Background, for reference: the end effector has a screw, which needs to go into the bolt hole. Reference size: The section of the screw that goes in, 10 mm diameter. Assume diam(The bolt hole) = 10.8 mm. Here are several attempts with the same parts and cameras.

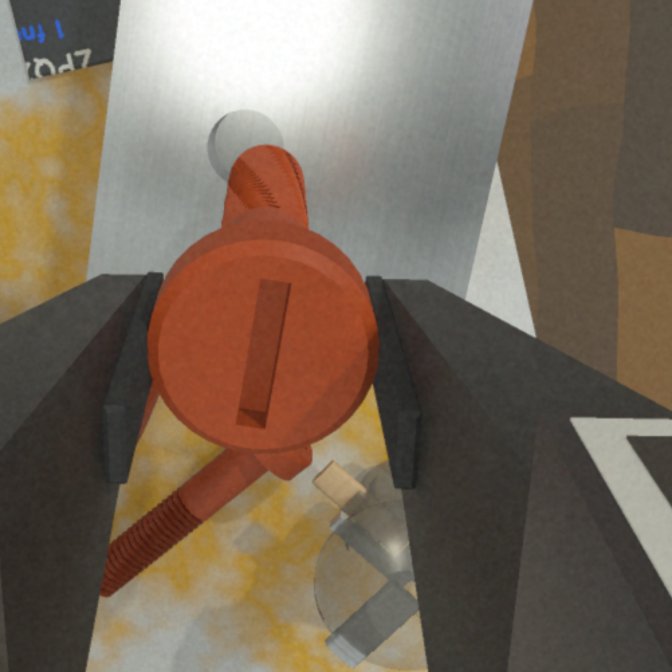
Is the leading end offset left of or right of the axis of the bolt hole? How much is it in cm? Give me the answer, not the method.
right, 0.39 cm

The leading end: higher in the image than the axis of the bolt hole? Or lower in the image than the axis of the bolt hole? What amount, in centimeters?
lower, 0.31 cm

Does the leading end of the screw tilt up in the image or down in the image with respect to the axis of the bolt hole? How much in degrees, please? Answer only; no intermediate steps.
up, 6 degrees

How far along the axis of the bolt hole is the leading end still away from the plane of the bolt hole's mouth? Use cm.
Unclear when looking along the axis: roughly 0.50 to 2.10 cm. A side view would help.

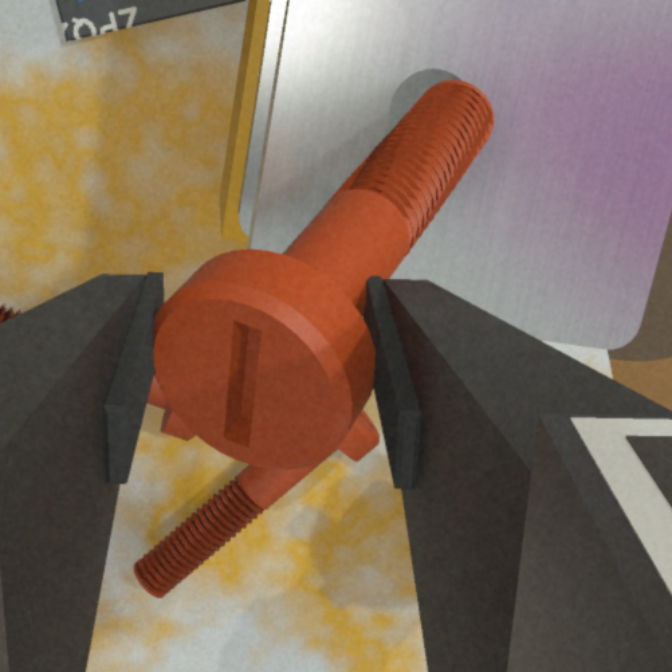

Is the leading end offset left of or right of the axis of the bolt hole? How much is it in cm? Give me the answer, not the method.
right, 0.22 cm

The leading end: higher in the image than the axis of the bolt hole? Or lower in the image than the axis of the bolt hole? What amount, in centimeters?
0.00 cm

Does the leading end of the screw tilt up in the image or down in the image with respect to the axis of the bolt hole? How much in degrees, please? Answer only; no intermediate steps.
up, 16 degrees

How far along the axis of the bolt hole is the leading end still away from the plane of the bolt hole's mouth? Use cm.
Unclear when looking along the axis: roughly 0.00 to 1.60 cm. A side view would help.

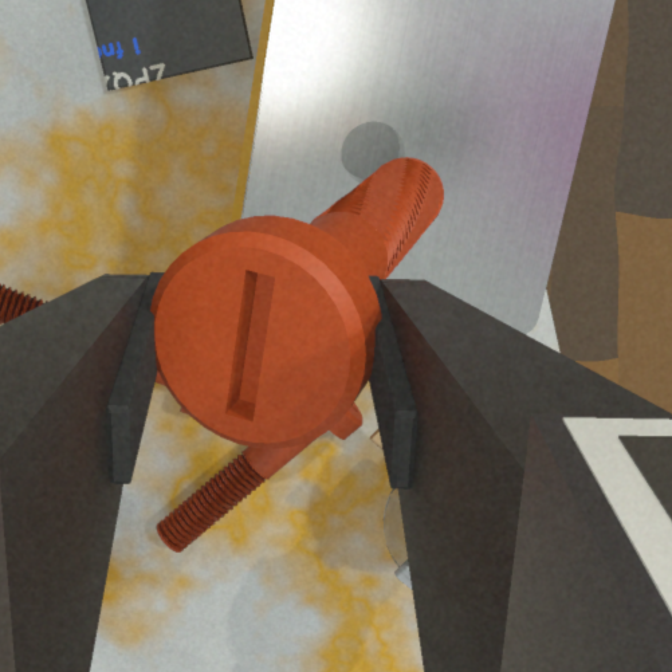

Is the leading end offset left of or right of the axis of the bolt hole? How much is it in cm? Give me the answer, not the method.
right, 0.02 cm

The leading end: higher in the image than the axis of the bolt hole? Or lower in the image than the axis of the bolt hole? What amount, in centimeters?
higher, 0.02 cm

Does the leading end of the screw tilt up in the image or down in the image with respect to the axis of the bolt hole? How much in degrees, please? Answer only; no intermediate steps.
up, 4 degrees

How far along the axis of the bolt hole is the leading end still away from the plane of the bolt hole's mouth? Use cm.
Unclear when looking along the axis: roughly 3.90 to 5.90 cm. A side view would help.

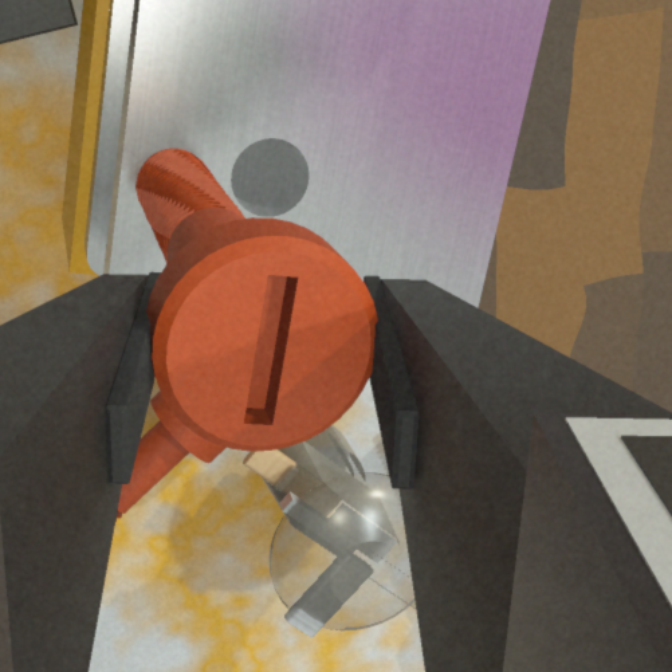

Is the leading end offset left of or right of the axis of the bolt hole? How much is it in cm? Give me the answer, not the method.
left, 1.34 cm

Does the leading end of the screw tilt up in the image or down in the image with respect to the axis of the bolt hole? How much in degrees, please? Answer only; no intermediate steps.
0 degrees

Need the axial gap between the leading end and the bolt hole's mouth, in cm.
0.17 cm

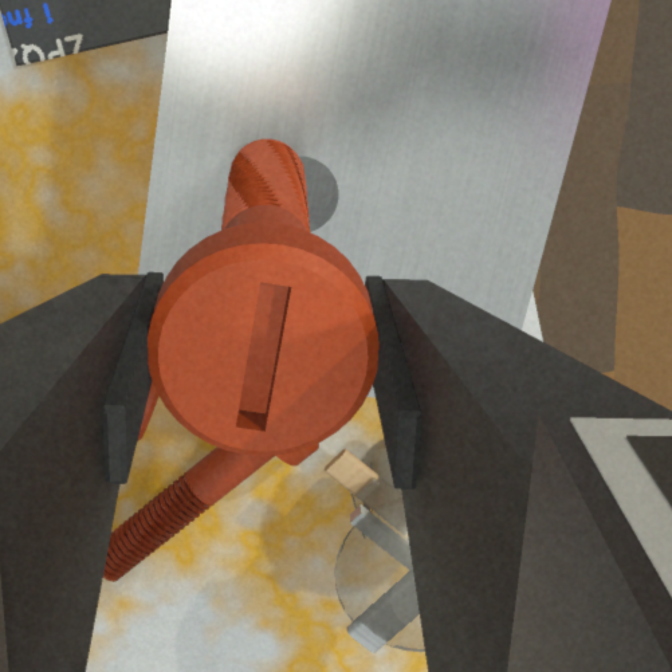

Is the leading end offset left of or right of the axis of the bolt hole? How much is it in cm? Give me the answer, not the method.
left, 0.42 cm

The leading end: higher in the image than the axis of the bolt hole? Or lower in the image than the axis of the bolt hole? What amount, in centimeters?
higher, 0.35 cm

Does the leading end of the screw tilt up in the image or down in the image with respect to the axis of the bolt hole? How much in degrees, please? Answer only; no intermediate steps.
up, 1 degree

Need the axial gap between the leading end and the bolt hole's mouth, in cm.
0.25 cm
